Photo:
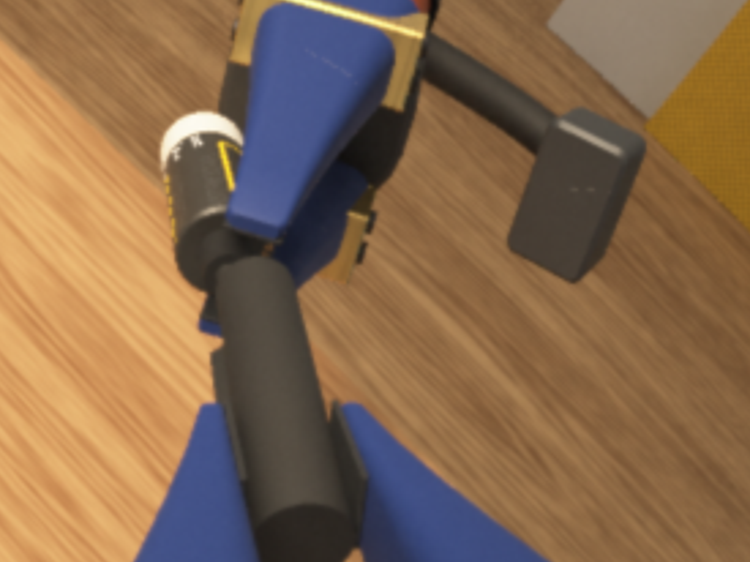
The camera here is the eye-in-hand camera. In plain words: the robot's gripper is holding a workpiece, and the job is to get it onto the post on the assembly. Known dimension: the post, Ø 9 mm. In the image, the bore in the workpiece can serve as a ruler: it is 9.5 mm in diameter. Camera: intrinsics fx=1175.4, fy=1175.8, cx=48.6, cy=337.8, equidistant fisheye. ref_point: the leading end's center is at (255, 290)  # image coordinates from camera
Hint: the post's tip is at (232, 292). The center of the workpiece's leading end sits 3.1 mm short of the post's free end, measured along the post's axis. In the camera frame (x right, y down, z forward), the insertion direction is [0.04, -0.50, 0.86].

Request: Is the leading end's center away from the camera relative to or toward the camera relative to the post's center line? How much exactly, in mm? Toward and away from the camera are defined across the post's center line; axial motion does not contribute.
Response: Toward, 1.2 mm
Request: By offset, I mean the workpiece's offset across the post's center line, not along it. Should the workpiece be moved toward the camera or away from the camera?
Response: away from the camera
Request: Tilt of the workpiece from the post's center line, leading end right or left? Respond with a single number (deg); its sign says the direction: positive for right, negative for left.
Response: 1
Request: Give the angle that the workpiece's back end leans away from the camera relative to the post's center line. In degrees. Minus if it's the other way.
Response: 3
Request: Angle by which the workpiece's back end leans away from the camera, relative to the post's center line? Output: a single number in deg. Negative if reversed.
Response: 3
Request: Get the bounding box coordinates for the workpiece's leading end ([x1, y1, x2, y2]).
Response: [215, 255, 294, 324]
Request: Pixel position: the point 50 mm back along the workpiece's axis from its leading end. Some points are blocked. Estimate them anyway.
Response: (296, 507)
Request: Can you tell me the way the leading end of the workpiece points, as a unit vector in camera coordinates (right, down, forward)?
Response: [0.04, -0.54, 0.84]
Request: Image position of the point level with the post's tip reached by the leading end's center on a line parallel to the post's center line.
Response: (252, 281)
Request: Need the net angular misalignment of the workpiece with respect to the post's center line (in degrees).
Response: 3°
